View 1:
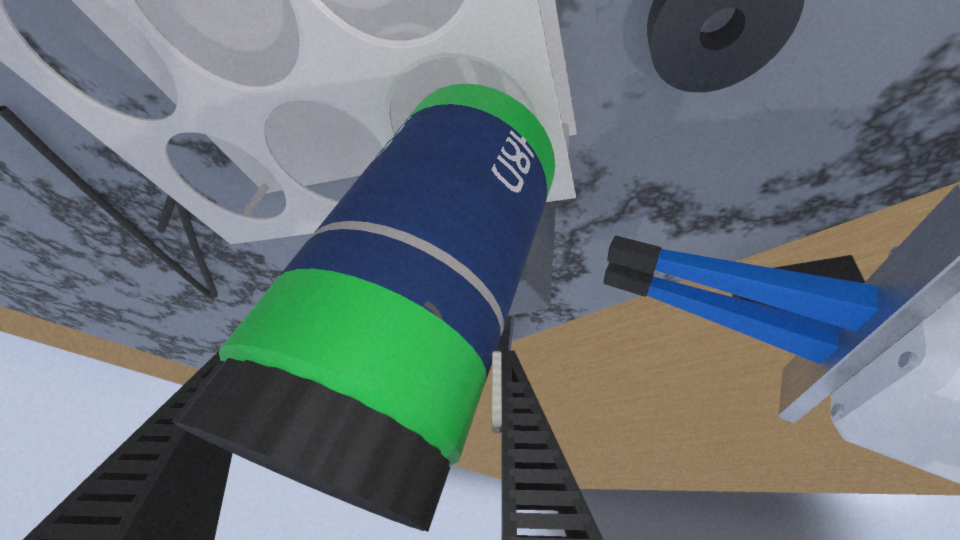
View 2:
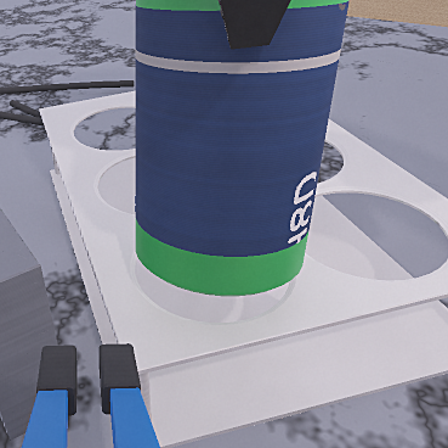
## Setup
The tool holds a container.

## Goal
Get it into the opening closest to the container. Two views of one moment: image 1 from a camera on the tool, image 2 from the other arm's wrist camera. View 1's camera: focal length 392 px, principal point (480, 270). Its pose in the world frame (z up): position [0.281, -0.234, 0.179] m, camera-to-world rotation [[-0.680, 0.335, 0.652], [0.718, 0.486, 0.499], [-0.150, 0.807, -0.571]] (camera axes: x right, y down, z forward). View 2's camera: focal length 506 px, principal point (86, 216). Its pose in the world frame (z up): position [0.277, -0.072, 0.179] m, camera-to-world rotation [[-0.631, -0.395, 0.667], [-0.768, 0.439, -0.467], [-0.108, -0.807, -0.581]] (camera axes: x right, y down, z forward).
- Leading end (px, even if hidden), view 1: (480, 157)
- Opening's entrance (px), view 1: (460, 132)
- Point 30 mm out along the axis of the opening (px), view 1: (445, 185)
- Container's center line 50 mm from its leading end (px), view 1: (427, 255)
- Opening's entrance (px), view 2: (210, 263)
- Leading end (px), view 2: (215, 252)
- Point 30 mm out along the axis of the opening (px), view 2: (213, 197)
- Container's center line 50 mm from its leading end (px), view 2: (228, 109)
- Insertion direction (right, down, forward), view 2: [0.11, 0.81, 0.58]
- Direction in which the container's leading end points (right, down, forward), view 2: [0.04, 0.90, 0.44]
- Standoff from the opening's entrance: 14 mm
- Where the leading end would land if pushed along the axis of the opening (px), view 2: (214, 282)
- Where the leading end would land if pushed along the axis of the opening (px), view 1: (486, 133)
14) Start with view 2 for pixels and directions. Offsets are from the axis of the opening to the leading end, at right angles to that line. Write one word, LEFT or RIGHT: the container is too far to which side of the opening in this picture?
RIGHT
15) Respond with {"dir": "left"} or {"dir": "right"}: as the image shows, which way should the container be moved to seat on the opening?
{"dir": "left"}
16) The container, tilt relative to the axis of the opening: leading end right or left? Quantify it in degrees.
Left, 2°
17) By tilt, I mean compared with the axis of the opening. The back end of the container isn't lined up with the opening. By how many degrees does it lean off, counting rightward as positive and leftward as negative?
+2°
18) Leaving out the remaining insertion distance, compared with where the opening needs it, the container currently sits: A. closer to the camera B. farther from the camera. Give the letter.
A
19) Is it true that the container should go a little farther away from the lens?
Yes
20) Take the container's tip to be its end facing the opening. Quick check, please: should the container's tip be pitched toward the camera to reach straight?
No
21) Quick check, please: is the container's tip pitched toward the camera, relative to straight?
Yes
